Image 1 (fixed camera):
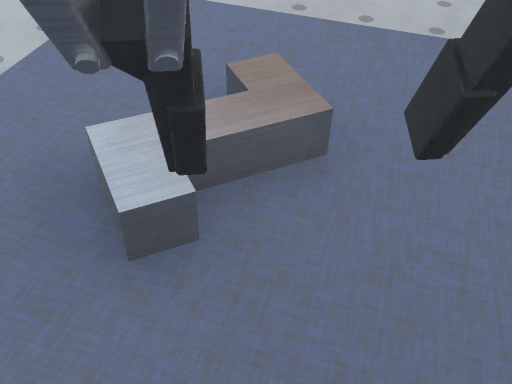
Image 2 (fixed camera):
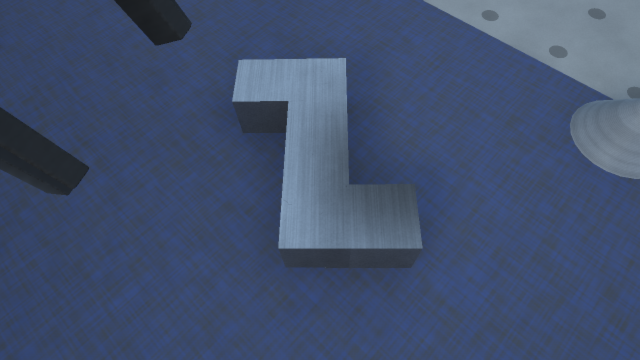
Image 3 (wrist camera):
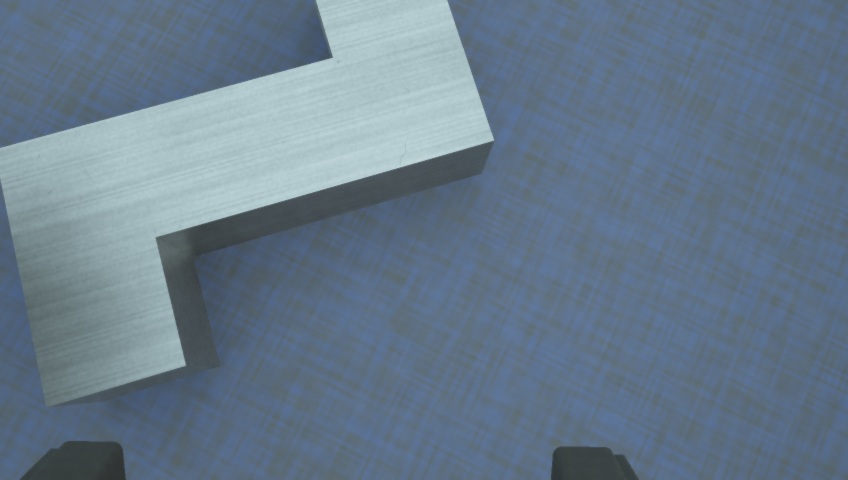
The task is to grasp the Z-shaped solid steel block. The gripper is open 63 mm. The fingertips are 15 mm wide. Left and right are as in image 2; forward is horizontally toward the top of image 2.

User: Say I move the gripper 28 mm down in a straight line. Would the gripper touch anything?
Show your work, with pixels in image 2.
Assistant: Path of the gripper's tip: (127, 99) to (157, 142)
Height above the table: 60 mm to 32 mm
Nothing is in the way.
Answer: No
